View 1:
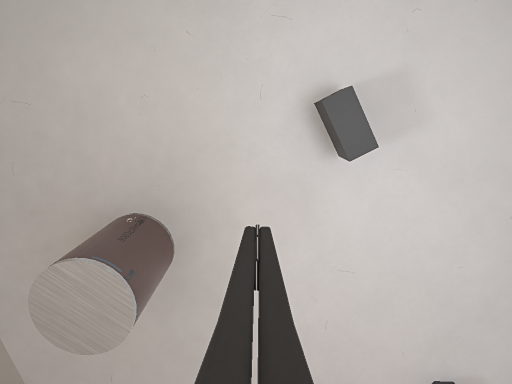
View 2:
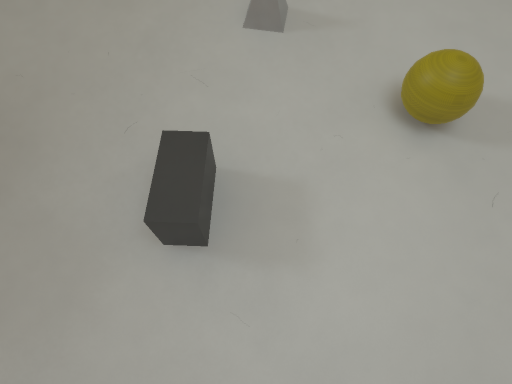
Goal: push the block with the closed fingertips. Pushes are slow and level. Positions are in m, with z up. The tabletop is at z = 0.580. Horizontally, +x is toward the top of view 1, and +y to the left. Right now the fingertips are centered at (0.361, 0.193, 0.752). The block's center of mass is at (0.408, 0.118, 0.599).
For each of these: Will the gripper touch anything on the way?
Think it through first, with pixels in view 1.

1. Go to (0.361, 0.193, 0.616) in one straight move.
Path of the gripper's tip: (257, 238) to (258, 180)
Height above the table: 0.172 m to 0.036 m
Nothing is in the way.
Answer: No.
